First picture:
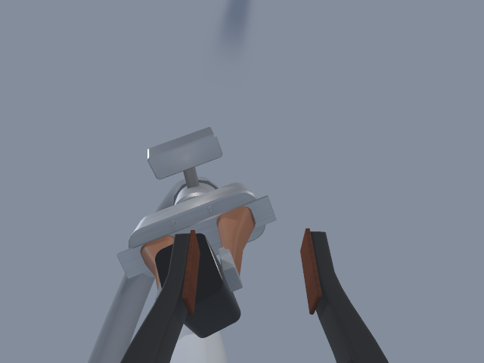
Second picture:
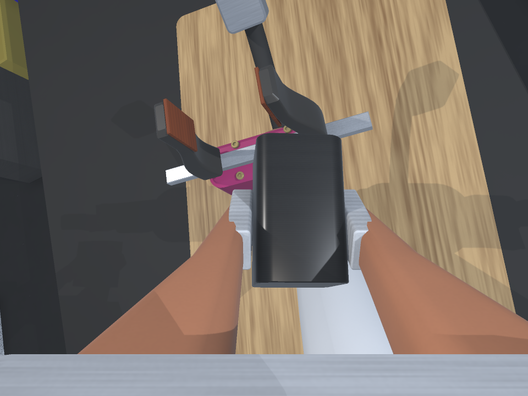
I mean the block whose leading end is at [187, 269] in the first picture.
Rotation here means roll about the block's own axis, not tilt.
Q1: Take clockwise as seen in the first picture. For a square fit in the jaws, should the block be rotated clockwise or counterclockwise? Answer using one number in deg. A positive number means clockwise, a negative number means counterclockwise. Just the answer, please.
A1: 4.2
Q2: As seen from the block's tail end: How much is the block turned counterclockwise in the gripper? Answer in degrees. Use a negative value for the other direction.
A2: -4.2
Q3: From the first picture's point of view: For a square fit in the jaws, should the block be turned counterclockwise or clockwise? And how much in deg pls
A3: 4.2° clockwise
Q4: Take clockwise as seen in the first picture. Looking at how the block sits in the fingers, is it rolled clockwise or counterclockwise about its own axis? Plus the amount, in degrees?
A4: 4.2° counterclockwise
